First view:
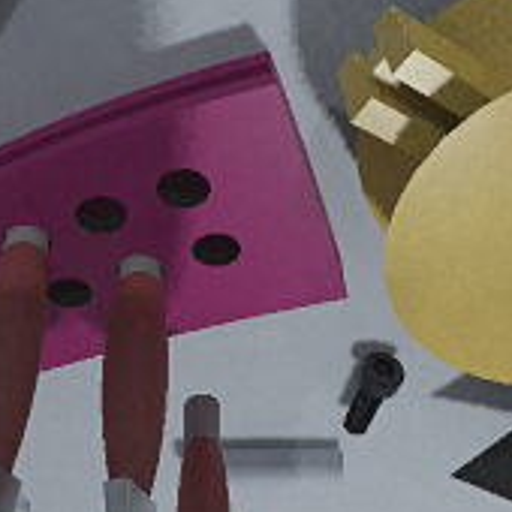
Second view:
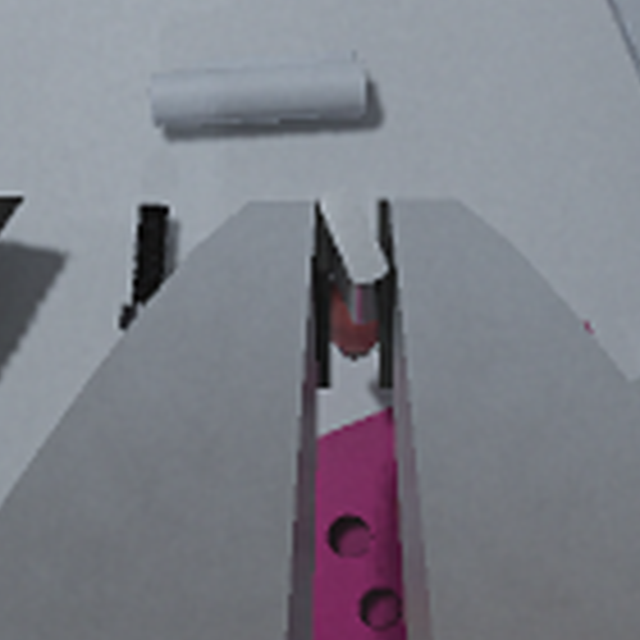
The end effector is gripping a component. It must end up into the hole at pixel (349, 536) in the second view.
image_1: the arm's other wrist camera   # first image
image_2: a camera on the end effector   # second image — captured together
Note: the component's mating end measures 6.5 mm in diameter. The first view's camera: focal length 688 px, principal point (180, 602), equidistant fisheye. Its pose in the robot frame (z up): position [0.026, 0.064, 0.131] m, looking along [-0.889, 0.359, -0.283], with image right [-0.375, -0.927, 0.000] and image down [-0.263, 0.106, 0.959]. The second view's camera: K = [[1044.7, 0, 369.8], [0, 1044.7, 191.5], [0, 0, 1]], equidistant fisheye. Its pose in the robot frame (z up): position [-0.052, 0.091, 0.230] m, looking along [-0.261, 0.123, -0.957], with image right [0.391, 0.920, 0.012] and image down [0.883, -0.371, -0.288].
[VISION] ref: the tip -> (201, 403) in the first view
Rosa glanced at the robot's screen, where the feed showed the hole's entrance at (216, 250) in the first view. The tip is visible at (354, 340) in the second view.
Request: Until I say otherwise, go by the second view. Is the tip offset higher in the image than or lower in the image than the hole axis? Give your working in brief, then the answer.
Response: Tip at (354, 340), hole at (349, 536)
Gap along the axis ≈ 7.6 mm
Pushed straight in, it lands at (354, 347)
Its miss has a component of 189.8 px up in the image
Scale that way ≈ 5.89 px/mm
Offset = 189.8 / 5.89 = 32.2 mm
Answer: higher
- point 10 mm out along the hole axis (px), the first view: (218, 297)
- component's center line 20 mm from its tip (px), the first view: (203, 501)
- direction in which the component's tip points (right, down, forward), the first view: [0.00, -0.96, 0.28]
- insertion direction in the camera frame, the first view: [0.00, -0.96, 0.28]
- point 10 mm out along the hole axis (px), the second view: (348, 538)
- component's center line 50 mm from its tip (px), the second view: (353, 276)
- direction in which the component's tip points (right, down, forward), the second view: [-0.01, 0.29, 0.96]
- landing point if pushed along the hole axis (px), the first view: (201, 370)
